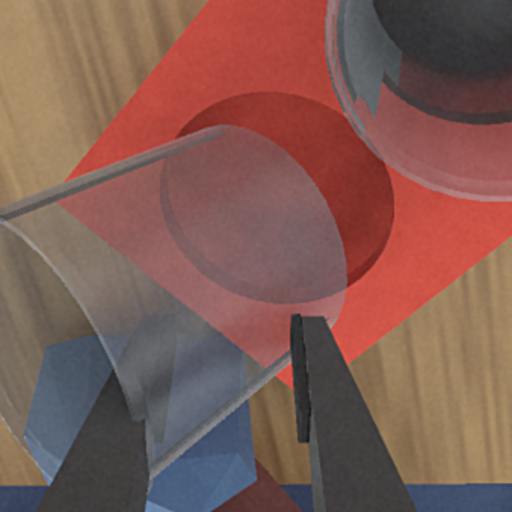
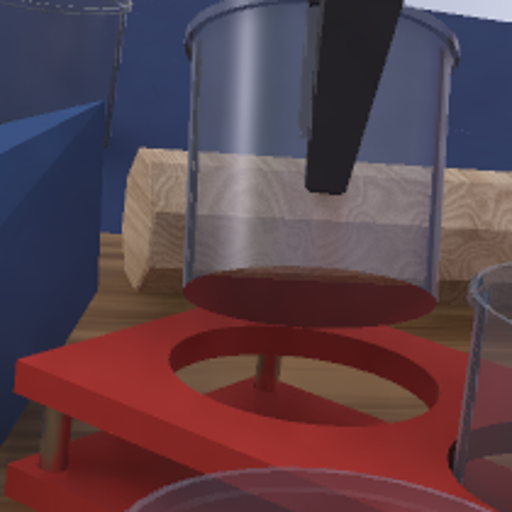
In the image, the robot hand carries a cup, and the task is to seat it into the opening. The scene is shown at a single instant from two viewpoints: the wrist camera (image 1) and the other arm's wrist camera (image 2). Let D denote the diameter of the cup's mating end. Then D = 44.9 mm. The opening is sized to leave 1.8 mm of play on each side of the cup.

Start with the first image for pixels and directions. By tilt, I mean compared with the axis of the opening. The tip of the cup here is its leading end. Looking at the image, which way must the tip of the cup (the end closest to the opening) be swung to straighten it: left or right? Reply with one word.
left
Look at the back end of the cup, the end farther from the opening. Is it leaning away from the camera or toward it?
Away
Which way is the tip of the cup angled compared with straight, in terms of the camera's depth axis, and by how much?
Toward the camera, 12°
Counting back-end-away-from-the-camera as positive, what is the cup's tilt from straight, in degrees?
12 degrees
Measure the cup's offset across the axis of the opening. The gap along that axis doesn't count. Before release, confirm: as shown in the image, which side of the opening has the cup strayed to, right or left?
Left
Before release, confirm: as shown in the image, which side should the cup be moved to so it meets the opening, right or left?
Right
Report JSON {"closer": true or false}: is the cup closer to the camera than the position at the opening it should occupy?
{"closer": false}
